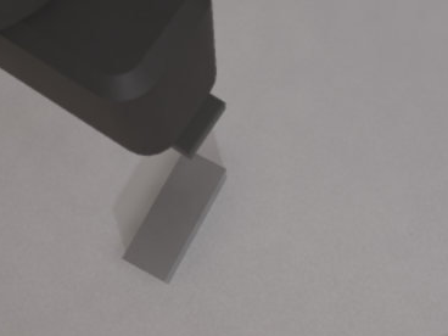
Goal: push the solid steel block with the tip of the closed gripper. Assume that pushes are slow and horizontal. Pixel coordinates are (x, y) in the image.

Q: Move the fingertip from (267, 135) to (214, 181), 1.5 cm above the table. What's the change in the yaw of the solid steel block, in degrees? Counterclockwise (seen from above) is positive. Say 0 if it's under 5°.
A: 0
